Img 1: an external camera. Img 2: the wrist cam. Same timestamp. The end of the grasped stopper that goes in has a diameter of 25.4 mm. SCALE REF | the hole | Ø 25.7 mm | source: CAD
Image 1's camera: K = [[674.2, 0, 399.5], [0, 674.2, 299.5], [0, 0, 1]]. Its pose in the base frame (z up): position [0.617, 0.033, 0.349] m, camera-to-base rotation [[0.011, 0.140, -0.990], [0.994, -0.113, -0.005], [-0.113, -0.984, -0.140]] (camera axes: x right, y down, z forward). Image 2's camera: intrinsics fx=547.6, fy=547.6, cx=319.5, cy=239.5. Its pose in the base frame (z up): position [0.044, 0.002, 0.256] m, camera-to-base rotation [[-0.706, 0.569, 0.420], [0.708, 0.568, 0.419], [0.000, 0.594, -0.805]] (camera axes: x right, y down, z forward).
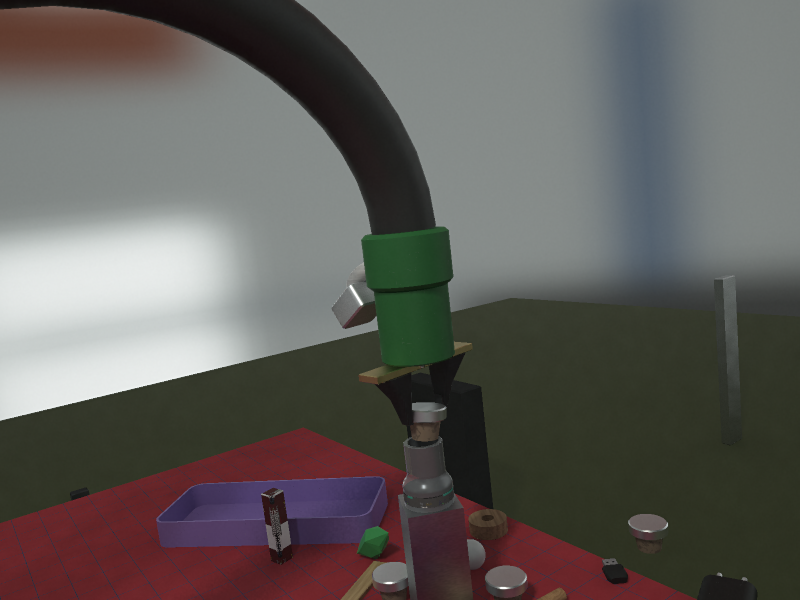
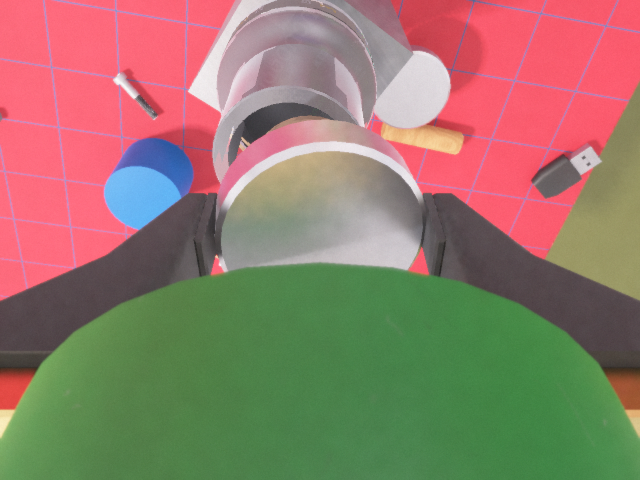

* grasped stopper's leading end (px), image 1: (425, 437)
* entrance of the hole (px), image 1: (422, 441)
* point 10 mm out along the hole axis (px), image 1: (421, 429)
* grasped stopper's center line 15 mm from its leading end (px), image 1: (424, 419)
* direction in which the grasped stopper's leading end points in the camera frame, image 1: [0.02, 1.00, 0.05]
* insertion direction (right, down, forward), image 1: [0.11, 0.98, 0.14]
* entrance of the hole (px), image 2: (290, 162)
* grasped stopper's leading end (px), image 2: (306, 165)
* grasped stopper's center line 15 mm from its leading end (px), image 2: (315, 205)
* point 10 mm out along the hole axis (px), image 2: (288, 187)
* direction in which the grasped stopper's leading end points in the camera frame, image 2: [-0.13, -0.59, 0.80]
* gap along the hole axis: 1.5 mm
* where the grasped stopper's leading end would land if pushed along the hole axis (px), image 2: (306, 161)
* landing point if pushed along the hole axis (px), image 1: (425, 439)
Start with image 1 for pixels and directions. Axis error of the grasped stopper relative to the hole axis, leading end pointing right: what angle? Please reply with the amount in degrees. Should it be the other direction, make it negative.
-5
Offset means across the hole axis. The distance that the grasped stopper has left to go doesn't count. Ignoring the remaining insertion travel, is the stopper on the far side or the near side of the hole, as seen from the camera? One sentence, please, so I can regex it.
It is on the far side.
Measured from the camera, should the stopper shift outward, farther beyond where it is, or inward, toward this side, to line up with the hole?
Inward
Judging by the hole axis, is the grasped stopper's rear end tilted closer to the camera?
no
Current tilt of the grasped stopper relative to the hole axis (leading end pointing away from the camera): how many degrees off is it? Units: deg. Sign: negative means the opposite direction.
-5
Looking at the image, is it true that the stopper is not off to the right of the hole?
No
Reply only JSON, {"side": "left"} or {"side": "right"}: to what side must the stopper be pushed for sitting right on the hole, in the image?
{"side": "left"}
